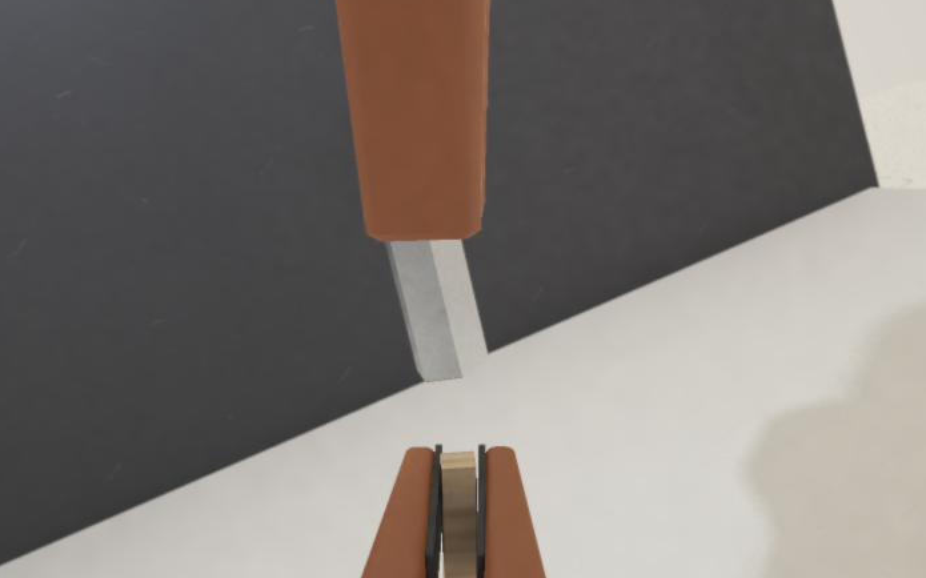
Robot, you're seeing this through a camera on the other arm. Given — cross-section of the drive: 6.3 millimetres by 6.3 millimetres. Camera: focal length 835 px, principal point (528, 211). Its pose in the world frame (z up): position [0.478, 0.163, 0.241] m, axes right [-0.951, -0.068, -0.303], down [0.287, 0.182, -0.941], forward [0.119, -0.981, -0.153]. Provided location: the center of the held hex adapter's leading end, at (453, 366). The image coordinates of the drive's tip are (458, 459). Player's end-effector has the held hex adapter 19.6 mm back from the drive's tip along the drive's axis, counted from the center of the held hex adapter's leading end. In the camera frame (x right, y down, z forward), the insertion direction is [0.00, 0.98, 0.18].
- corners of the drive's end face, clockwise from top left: (440, 453), (473, 450), (476, 466), (441, 469)
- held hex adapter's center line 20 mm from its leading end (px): (427, 258)
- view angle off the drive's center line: 63°
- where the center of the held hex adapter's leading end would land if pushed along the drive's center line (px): (455, 470)
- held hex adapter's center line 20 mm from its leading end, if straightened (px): (450, 256)
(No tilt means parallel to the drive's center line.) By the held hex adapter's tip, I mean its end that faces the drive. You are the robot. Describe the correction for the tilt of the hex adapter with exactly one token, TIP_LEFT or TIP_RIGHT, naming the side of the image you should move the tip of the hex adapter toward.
TIP_LEFT
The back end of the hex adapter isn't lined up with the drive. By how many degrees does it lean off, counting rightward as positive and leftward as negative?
-12°
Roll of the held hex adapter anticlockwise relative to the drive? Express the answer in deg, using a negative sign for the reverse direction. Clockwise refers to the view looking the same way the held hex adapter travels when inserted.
-19
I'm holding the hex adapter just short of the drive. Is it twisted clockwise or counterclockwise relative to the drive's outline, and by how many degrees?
Clockwise, 19 degrees.
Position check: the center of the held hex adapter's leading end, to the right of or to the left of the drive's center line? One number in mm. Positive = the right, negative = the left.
-1
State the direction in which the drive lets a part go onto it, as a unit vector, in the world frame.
[0.30, 0.00, -0.95]
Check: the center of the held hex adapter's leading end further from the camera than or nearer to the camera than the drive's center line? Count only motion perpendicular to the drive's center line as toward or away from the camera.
nearer
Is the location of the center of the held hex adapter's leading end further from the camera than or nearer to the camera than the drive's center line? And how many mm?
nearer, 4 mm
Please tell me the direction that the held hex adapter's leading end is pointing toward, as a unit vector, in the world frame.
[0.10, -0.02, -0.99]
